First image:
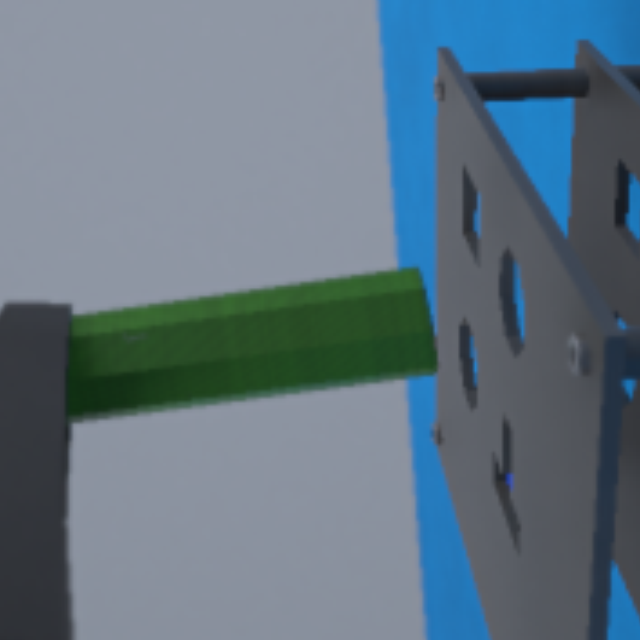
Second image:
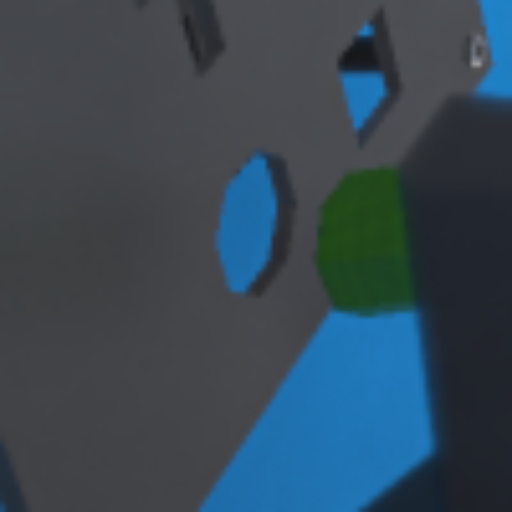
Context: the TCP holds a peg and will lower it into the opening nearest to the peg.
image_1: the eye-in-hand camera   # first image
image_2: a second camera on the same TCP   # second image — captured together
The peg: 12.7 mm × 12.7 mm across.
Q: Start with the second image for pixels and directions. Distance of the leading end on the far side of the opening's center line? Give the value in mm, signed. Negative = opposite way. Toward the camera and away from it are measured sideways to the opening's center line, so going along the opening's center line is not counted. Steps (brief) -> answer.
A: The second image: leading end at (353, 244), opening at (258, 222)
The first image: leading end at (427, 320), opening at (511, 302)
Let g be the gap along the axis, d the offset away from the second image's camera, and s the offset downward in the second image
s ≈ 2.3 mm
In the second image it looks 8.4 mm out along the axis: 0.87 g + 0.49 d = 8.4
In the first image it looks 1.8 mm across the axis (down is positive): -0.92 d - 0.38 s = 1.8
Solving: g = 11.3 mm, d = -2.9 mm
Answer: -2.9

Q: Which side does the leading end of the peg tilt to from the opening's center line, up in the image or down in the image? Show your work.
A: Leading end at (353, 244)
10 mm back along its center line: (452, 231)
If it were straight, that would be at (455, 242)
The difference has a component of 10.6 px up in the image
At about 11.04 px/mm, that's 10.6 / 11.04 = 1.0 mm
Its rear end leans asin(1.0 / 10) = 6° that way, so its leading end points down in the image
Answer: Down

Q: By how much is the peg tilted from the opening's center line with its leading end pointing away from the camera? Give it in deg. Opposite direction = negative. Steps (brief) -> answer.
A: If it were straight, the peg would be seen about 64° from end-on
It's seen about 60° from end-on
Its rear end leans 64 - 60 = 4° closer to the camera, so its leading end points farther from the camera
Answer: 4
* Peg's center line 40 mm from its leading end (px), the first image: (118, 363)
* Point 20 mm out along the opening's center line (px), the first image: (355, 308)
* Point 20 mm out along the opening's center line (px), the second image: (457, 217)
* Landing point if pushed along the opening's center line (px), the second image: (239, 247)
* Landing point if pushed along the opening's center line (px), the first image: (518, 316)

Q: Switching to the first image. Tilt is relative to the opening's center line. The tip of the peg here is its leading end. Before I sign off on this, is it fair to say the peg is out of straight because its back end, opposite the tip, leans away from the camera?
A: Yes

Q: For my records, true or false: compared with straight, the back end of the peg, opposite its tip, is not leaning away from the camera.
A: False

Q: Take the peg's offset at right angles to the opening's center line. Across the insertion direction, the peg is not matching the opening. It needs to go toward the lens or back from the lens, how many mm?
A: Back from the lens, 3.3 mm.

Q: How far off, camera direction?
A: 3.3 mm too close to the camera.

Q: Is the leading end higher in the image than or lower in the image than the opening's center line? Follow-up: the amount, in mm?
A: Lower, 1.8 mm

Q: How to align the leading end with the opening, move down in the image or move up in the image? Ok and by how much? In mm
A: Up, 1.8 mm
